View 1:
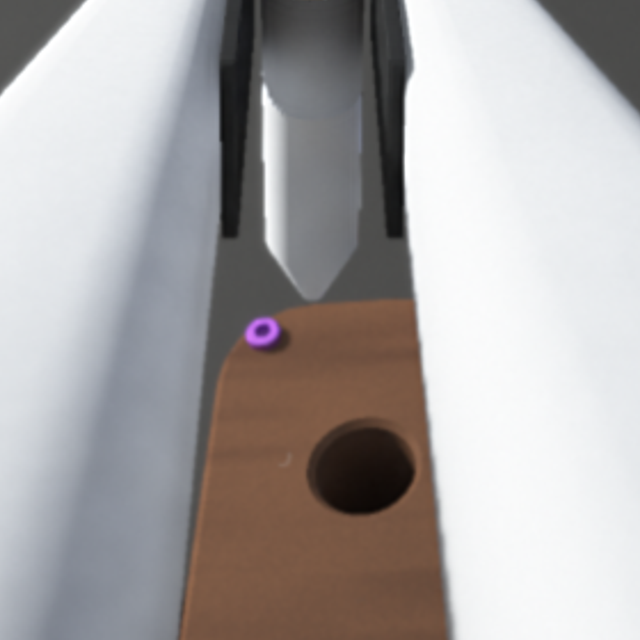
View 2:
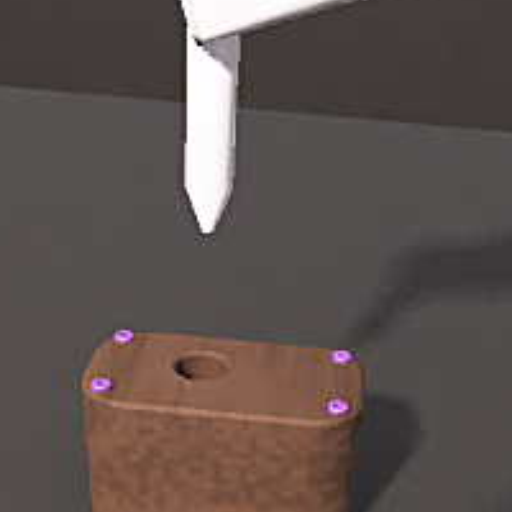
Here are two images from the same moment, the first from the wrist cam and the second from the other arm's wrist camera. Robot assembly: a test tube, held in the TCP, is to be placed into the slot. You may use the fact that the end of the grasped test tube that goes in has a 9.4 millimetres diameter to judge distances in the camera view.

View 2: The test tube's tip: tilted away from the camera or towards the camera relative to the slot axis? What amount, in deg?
towards, 11 deg
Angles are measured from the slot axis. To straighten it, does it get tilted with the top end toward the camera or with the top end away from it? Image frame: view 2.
Top toward
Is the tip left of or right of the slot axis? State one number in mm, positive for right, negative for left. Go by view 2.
+1.2
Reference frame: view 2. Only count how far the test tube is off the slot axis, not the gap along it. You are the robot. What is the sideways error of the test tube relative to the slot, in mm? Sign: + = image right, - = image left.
+1.2 mm
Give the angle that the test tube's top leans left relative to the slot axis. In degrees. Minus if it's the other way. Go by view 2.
-1
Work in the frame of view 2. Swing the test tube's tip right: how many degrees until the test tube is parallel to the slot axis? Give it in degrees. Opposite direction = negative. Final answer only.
+1
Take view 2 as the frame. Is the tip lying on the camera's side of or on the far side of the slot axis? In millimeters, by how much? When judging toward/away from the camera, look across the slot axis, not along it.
camera's side, 0.1 mm
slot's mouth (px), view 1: [364, 466]
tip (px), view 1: [312, 292]
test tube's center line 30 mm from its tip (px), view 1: [312, 77]
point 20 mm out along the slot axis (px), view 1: [331, 351]
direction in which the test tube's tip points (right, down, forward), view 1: [0.00, 0.82, 0.57]
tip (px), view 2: [208, 230]
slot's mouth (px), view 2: [201, 364]
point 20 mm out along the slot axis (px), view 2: [201, 280]
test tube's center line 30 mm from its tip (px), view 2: [212, 65]
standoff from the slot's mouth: 30.9 mm
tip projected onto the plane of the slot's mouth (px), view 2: [206, 365]
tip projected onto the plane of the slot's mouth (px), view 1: [363, 475]
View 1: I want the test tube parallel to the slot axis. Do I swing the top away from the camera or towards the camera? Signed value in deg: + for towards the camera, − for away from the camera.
-3
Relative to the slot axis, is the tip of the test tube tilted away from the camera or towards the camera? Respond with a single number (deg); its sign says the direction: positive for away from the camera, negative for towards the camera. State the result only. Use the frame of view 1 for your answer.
+3
